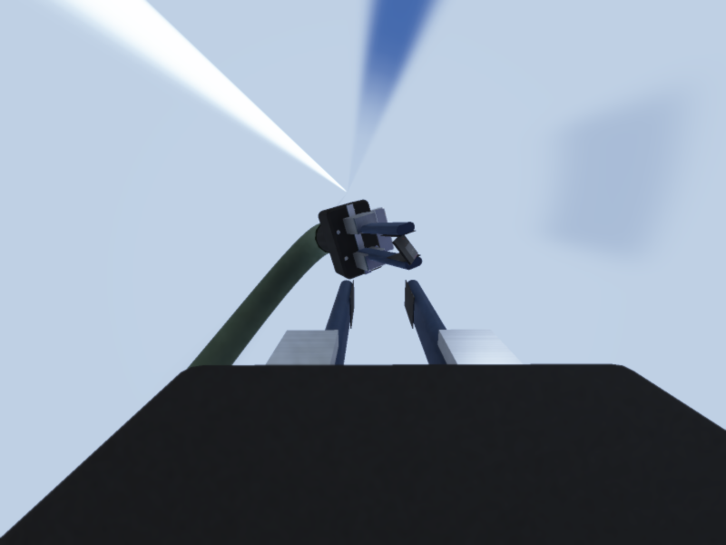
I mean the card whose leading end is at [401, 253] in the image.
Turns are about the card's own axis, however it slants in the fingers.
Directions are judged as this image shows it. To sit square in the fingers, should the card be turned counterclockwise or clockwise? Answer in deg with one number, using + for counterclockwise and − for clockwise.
-25
